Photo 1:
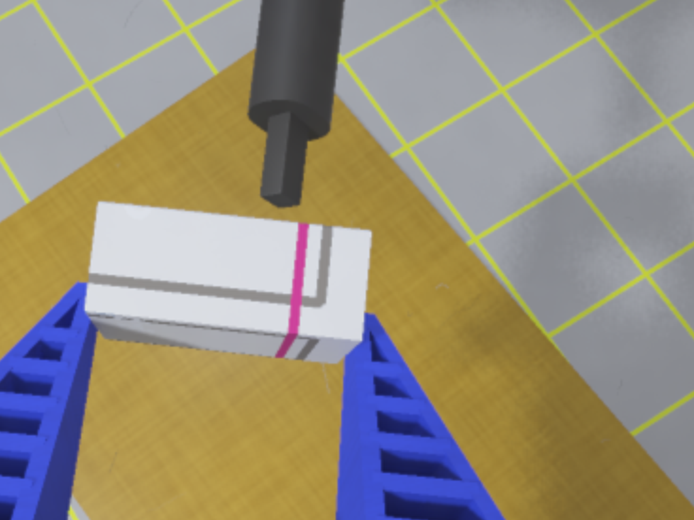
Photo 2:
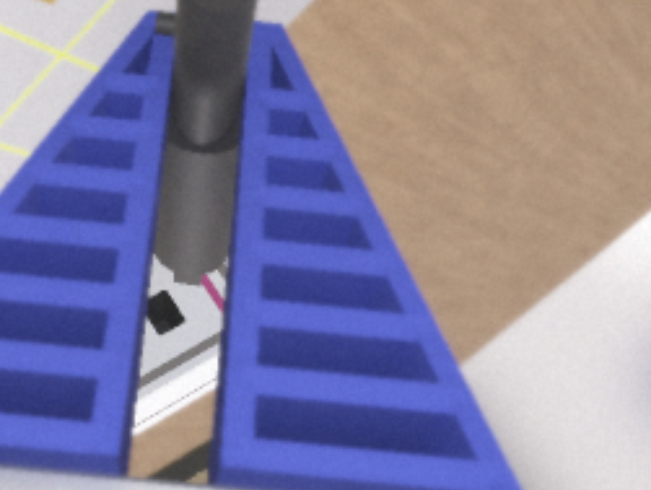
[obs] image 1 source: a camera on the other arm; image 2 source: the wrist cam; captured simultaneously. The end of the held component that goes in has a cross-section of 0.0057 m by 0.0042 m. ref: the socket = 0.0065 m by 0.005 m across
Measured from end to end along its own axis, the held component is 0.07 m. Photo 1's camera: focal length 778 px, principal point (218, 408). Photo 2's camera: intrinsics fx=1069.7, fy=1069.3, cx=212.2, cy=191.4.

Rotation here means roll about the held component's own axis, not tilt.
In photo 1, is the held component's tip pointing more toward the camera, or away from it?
toward
